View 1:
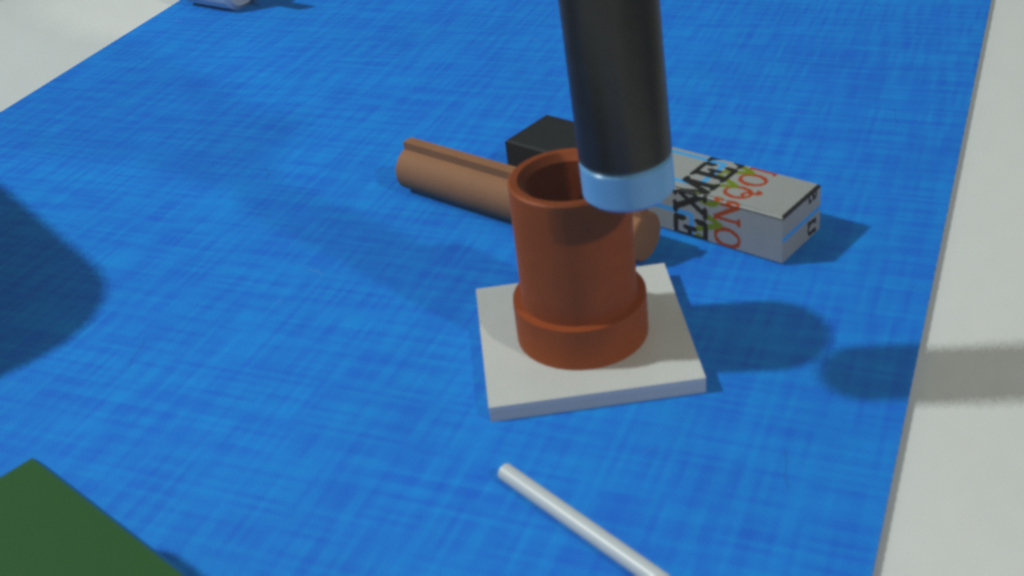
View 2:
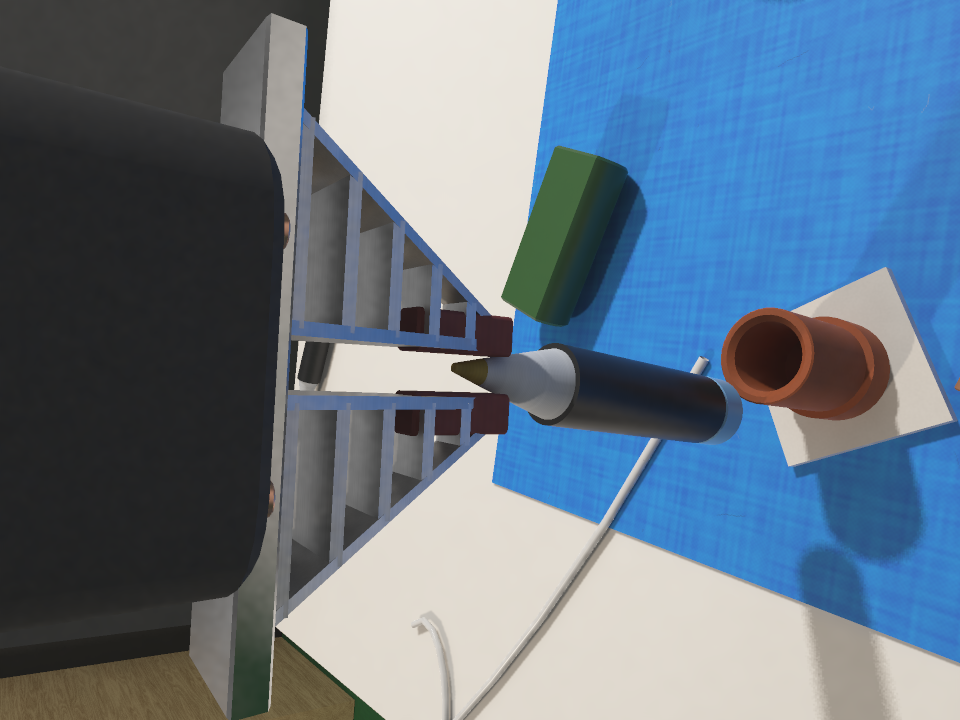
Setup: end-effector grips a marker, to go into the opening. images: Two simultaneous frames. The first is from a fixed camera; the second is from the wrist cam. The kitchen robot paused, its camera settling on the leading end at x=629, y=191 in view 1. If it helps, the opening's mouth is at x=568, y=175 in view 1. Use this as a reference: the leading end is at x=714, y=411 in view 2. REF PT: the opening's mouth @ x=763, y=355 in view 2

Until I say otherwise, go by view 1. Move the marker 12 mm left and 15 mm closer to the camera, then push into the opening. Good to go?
No. That move goes the wrong way. Tilt the marker's rear end 2° right, pivoting on its leading end. Shift the marker 12 mm left and 15 mm farther from the camera. Then slide it straight in.
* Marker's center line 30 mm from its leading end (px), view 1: x=613, y=46
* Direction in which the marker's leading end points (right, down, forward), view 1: [0.15, 0.83, 0.53]
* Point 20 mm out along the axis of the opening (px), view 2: x=719, y=346
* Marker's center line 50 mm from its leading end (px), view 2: x=584, y=389
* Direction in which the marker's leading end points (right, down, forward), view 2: [0.79, 0.15, 0.59]
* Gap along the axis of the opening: 3 mm
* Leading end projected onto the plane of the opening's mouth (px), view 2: x=721, y=412
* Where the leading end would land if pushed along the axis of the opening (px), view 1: x=629, y=207
